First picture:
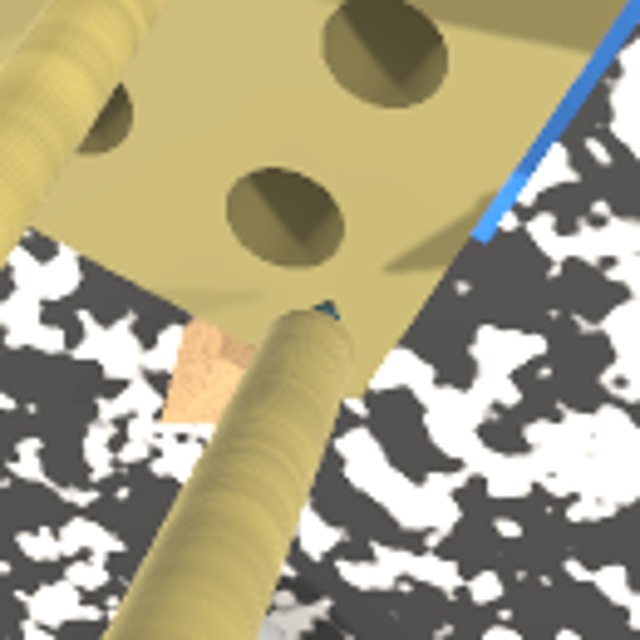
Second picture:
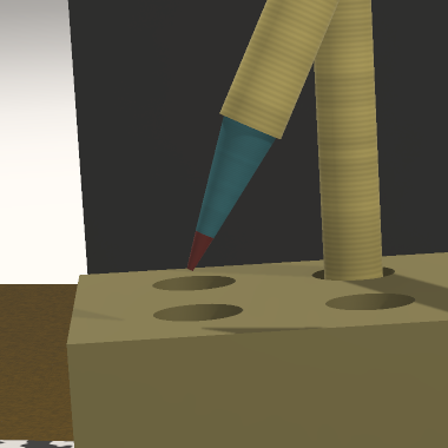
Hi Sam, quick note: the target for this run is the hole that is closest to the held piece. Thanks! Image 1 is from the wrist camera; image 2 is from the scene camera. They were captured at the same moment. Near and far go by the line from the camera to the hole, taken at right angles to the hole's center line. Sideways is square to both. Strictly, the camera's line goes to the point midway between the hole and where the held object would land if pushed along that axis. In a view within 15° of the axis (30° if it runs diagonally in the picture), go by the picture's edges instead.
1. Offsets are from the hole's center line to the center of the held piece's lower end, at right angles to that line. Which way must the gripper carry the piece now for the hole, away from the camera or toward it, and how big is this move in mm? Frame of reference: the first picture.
Toward the camera, 1.4 mm.
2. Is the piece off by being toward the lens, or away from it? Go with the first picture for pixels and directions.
Away from the lens, 1.4 mm.
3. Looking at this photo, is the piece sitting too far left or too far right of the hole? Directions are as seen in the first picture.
It's sitting too far right.
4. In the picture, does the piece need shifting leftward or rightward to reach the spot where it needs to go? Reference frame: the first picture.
It needs shifting leftward.
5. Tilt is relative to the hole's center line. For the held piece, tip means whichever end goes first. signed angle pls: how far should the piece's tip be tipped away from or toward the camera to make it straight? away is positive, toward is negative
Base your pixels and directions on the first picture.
-26°
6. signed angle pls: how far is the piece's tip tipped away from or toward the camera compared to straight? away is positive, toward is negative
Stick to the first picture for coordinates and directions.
+26°
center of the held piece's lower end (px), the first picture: (330, 304)
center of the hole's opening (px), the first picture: (284, 219)
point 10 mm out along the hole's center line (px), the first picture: (253, 284)
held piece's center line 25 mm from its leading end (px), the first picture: (298, 375)
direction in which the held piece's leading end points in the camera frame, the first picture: [-0.01, -0.25, 0.97]
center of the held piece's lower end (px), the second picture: (189, 269)
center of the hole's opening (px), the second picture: (198, 312)
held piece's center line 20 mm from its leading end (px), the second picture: (255, 114)
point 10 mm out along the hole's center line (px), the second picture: (193, 232)
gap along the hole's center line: 6.6 mm
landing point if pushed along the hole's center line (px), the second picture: (193, 323)
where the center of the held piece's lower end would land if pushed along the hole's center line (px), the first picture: (348, 261)
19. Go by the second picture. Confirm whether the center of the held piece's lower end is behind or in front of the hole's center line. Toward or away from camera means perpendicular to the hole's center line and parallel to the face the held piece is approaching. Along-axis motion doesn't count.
in front
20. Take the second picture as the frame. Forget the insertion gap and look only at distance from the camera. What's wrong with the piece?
Too close to the camera.
